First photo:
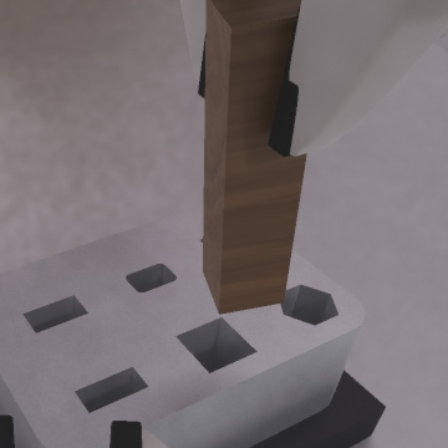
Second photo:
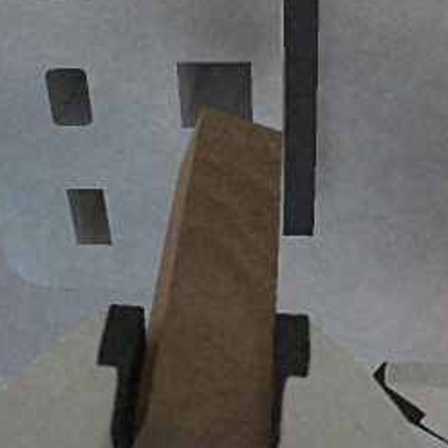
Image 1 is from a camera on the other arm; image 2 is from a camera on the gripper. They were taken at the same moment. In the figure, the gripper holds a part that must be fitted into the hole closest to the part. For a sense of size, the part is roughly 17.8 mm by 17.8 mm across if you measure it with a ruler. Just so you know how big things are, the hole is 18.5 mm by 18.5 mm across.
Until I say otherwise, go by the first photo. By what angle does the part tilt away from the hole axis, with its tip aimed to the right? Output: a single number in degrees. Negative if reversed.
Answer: 5
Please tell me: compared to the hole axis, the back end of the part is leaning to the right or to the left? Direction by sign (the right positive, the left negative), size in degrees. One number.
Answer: -5
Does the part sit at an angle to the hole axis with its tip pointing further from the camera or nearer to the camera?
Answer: further
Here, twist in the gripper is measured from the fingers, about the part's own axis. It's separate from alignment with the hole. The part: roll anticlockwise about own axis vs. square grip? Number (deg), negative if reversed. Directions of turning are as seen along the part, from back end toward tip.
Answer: -18
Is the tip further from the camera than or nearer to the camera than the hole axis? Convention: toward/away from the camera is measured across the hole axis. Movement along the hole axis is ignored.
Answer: nearer
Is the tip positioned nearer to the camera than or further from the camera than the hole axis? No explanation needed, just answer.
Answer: nearer
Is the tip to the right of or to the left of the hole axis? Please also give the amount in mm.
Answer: right, 4.3 mm
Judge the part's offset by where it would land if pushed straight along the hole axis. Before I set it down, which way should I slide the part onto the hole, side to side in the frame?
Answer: Left
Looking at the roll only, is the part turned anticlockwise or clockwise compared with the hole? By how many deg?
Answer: clockwise, 21°
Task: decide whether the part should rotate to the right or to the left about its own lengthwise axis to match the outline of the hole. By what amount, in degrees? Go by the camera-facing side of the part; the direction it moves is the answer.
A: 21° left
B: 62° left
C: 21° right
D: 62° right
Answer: C
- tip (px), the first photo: [241, 286]
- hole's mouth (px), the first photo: [215, 343]
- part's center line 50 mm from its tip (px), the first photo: [254, 122]
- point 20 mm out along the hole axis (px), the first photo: [224, 296]
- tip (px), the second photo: [229, 150]
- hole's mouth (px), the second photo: [215, 95]
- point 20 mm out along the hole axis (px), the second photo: [206, 133]
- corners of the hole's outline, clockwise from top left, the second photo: [176, 62], [251, 61], [252, 127], [181, 127]
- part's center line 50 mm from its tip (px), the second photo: [207, 330]
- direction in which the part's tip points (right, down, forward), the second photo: [0.07, -0.67, 0.74]
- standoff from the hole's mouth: 28.2 mm
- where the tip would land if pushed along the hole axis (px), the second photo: [238, 94]
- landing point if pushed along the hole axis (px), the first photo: [227, 355]
